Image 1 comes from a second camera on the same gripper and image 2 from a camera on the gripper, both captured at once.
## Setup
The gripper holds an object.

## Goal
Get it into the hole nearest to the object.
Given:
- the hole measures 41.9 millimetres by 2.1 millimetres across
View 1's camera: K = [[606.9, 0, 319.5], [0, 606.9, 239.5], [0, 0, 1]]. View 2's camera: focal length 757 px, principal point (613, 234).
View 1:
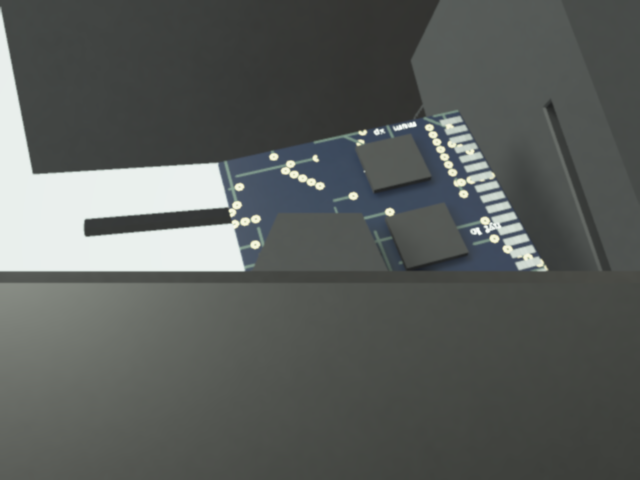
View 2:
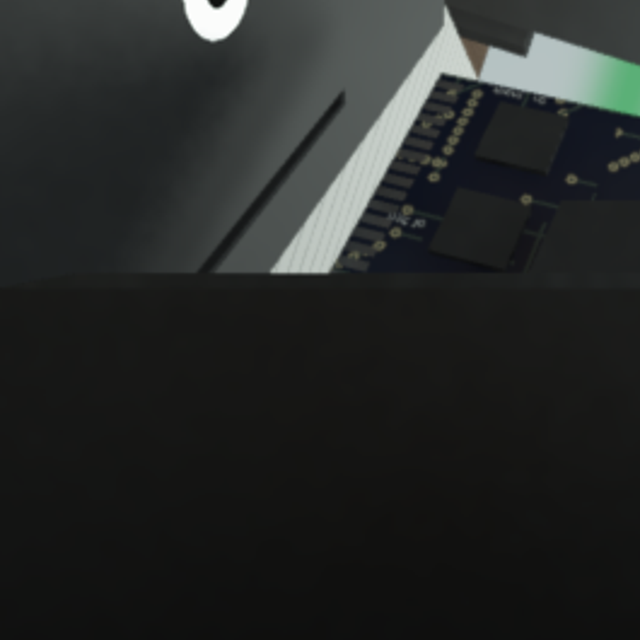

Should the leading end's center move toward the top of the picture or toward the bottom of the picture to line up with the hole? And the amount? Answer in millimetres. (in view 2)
2.9 mm down
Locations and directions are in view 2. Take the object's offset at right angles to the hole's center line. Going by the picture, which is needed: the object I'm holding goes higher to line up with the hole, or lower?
lower
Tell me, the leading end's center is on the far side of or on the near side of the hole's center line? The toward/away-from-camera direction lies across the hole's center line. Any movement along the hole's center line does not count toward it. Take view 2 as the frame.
Far side
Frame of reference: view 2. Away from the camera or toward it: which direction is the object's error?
Away from the camera.
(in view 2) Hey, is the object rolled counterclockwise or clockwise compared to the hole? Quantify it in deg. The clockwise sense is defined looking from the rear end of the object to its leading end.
14° counterclockwise
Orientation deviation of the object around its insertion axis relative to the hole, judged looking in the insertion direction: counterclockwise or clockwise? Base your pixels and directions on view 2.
counterclockwise
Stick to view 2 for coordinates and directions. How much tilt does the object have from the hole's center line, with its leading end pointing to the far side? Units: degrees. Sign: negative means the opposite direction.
7
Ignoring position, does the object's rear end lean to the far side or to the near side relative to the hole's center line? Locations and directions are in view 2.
Near side
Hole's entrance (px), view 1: (588, 223)
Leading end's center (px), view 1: (512, 210)
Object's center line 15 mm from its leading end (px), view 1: (418, 234)
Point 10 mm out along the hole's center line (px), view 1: (529, 231)
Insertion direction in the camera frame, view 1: [0.97, -0.12, 0.21]
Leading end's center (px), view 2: (373, 197)
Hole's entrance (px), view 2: (266, 196)
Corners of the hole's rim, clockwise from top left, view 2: (343, 90), (344, 103), (159, 340), (153, 328)
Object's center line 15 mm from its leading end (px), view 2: (490, 227)
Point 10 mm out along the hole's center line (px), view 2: (348, 216)
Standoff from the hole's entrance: 11.5 mm
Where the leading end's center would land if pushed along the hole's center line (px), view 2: (281, 174)
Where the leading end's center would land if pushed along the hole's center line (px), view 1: (579, 202)
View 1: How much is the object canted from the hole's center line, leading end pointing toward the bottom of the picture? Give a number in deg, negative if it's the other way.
-6
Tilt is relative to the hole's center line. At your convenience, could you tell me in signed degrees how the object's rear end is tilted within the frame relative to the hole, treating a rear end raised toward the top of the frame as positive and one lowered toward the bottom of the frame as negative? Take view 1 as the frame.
-6°
